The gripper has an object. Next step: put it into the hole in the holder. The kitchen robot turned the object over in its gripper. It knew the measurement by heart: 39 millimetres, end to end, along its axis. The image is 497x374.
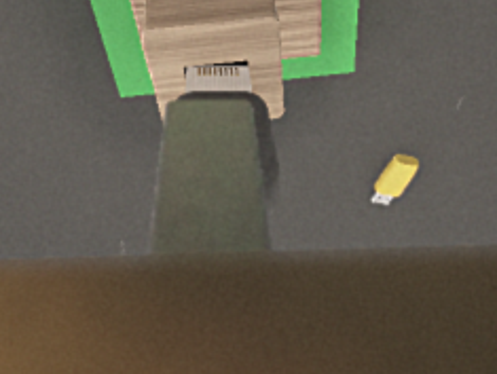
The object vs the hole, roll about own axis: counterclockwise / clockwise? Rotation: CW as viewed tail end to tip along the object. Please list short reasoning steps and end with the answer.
Across its tip, its midline runs from (187, 81) to (247, 81)
Matched to the hole, that would run from (187, 85) to (247, 78)
So it's rolled about 7° clockwise
Final answer: Clockwise

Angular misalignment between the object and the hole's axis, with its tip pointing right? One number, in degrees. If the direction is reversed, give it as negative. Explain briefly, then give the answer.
Tip at (217, 81)
10 mm back along its center line: (218, 107)
If it were straight, that would be at (219, 116)
The difference has a component of 0.4 px left
At about 5.63 px/mm, that's 0.4 / 5.63 = 0.1 mm
Its tail end leans asin(0.1 / 10) = 1° that way, so its tip points right
Final answer: 1

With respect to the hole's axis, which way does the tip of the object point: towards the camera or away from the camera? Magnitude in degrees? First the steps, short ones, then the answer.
If it were straight, the object would be seen about 38° from end-on
It's seen about 27° from end-on
Its tail end leans 38 - 27 = 11° towards the camera, so its tip points away from the camera
Final answer: 11 deg away

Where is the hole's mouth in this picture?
(217, 78)

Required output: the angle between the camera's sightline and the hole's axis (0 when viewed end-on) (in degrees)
37

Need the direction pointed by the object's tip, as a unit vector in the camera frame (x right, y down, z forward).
[-0.08, -0.54, 0.83]

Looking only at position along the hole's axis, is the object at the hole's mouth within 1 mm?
Yes

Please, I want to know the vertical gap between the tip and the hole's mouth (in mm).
0.8
